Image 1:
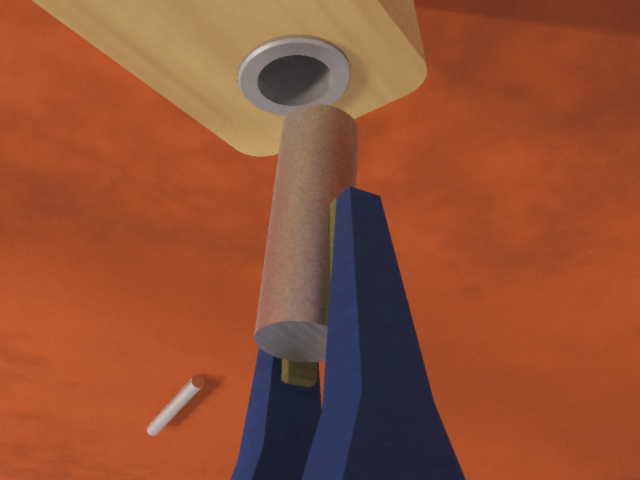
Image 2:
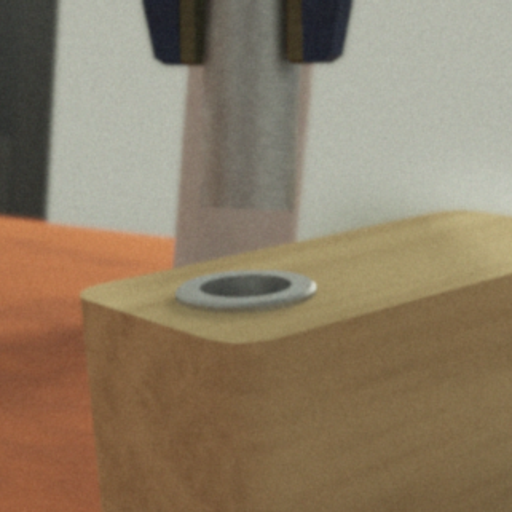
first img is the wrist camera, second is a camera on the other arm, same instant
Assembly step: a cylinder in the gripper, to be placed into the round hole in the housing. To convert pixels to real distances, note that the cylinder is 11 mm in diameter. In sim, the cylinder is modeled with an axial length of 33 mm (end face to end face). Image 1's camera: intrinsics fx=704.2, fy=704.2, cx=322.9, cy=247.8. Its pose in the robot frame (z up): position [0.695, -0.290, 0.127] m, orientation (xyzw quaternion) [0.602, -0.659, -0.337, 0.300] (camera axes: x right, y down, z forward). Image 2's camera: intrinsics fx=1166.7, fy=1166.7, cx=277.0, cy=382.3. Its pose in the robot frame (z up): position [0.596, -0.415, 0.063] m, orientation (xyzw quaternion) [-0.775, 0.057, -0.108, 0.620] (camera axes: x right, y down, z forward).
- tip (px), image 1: (320, 131)
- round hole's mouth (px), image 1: (294, 81)
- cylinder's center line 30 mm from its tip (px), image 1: (303, 319)
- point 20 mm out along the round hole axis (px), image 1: (305, 195)
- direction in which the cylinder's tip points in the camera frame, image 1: [0.07, -0.84, 0.55]
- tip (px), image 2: (247, 208)
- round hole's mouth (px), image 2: (245, 285)
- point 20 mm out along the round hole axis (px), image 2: (236, 116)
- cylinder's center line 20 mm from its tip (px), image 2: (253, 29)
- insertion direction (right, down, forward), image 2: [0.04, 0.95, 0.32]
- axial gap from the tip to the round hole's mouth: 9.9 mm
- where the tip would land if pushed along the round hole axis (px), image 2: (251, 291)
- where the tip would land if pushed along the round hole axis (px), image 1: (314, 78)
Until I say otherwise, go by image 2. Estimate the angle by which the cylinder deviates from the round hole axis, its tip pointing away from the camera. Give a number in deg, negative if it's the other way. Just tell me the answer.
-9
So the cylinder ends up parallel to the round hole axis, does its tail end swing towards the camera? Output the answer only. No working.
yes
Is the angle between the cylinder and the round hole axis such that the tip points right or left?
left
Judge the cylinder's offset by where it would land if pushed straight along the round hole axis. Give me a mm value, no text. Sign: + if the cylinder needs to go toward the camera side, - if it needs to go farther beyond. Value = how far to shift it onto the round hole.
-2.9
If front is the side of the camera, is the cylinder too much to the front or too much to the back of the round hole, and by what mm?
Too much to the front, 2.9 mm.
